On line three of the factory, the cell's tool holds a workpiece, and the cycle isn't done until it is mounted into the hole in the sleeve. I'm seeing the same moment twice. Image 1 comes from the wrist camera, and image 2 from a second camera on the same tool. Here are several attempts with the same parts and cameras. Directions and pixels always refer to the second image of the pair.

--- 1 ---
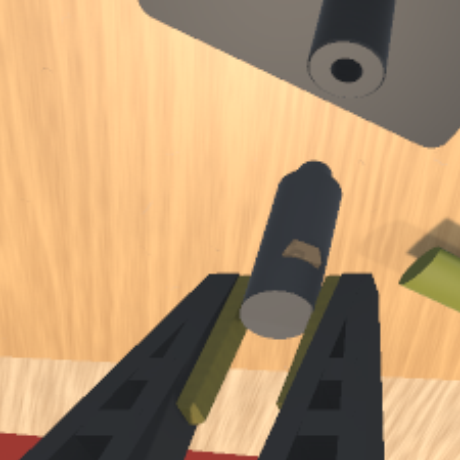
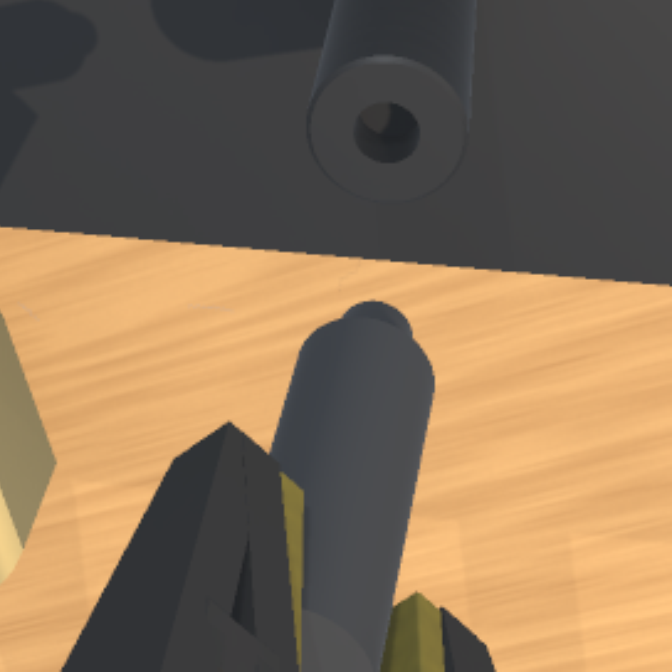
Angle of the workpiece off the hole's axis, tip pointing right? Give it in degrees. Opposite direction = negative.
4

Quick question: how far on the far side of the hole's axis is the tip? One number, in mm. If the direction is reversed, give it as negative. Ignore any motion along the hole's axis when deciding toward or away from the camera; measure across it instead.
1.2
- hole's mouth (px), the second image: (386, 132)

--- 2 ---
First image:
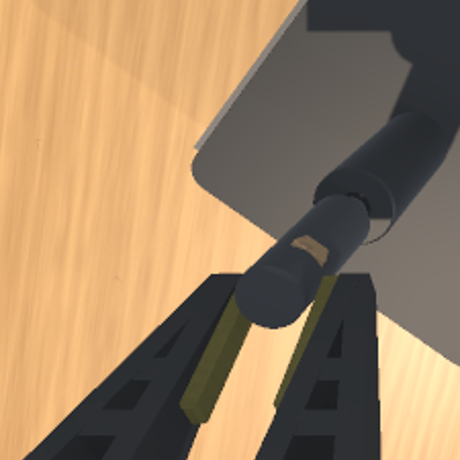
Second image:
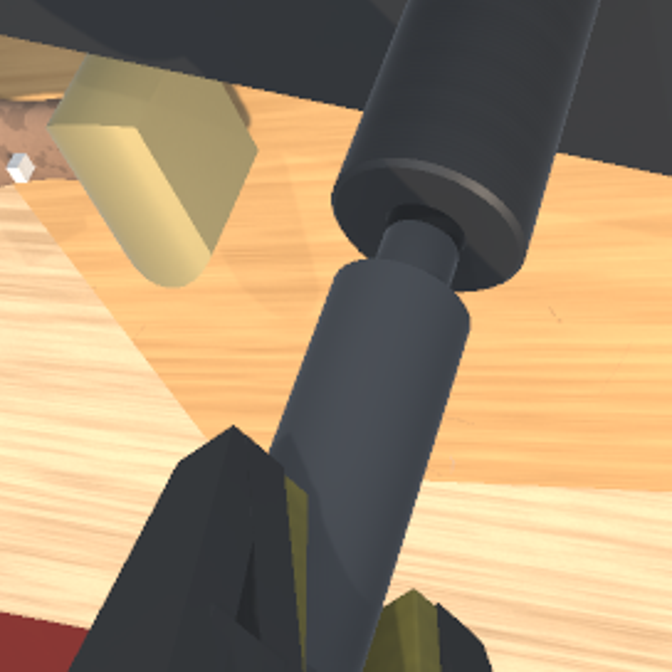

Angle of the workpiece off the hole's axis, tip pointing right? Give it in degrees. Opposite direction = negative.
0

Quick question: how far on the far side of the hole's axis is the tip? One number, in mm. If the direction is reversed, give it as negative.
-0.1
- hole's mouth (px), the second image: (425, 231)

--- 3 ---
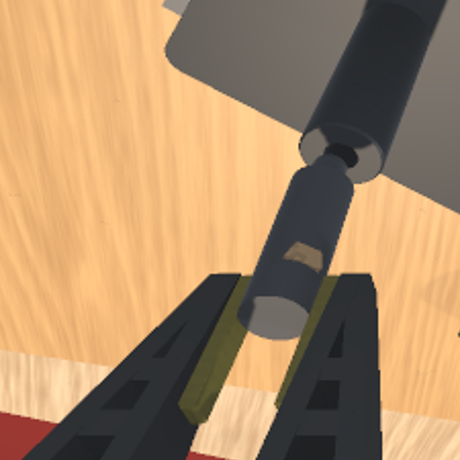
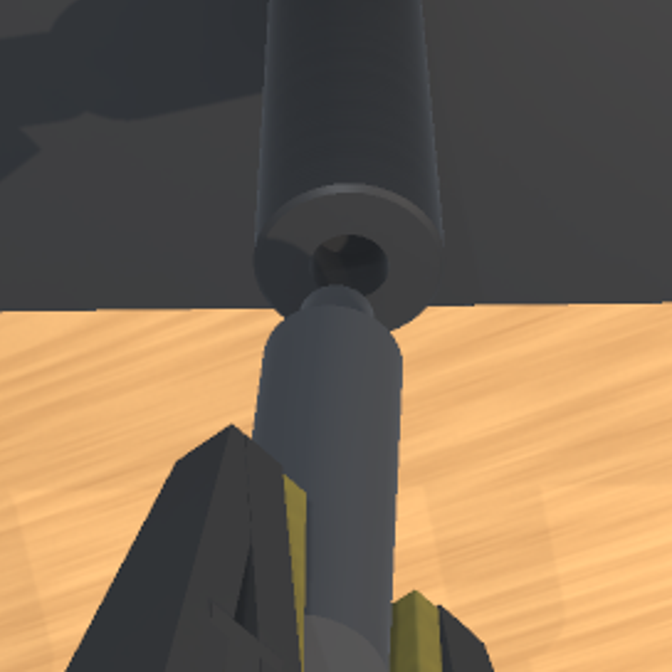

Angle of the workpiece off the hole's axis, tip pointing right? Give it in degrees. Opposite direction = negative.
4

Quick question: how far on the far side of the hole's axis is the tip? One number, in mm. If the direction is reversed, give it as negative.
1.0
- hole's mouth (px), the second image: (349, 266)
